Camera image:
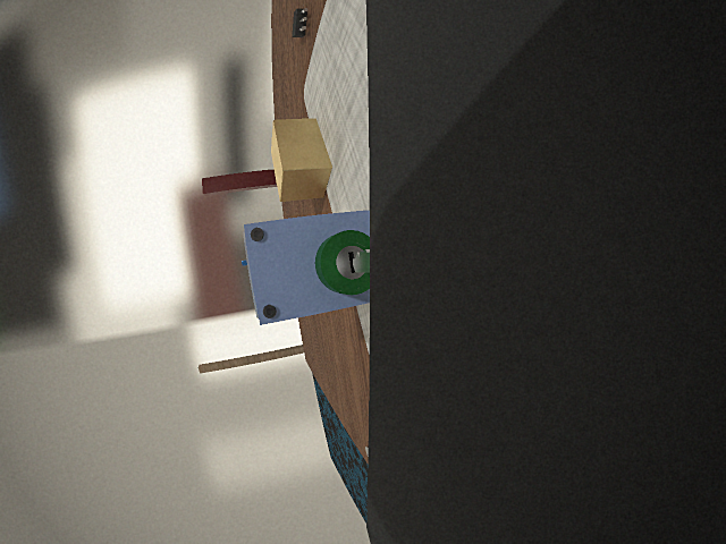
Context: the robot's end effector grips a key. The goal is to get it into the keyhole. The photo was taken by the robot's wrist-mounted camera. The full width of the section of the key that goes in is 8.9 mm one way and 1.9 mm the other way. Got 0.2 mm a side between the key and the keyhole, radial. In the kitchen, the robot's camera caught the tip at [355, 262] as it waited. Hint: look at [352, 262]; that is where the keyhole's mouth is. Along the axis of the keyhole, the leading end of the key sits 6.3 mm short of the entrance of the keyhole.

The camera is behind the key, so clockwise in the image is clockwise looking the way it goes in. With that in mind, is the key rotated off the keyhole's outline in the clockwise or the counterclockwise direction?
It's rotated off in the clockwise direction.
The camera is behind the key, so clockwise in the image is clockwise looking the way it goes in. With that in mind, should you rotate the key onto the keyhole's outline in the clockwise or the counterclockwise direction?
Rotate it in the counterclockwise direction.
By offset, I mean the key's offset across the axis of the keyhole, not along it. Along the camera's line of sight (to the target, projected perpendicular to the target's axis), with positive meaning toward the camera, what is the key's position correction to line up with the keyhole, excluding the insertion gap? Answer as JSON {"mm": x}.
{"mm": -1.0}
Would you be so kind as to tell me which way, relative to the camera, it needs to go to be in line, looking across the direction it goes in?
Away from the camera
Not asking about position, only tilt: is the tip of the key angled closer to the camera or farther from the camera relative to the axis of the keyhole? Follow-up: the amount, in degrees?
0°
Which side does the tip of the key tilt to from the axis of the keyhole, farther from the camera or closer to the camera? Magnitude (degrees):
0°
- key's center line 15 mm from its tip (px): [369, 260]
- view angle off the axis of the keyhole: 20°
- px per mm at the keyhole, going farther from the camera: 2.1
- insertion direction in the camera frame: [-0.35, 0.00, 0.93]
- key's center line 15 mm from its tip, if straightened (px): [369, 260]
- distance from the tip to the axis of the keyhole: 0.0010 m
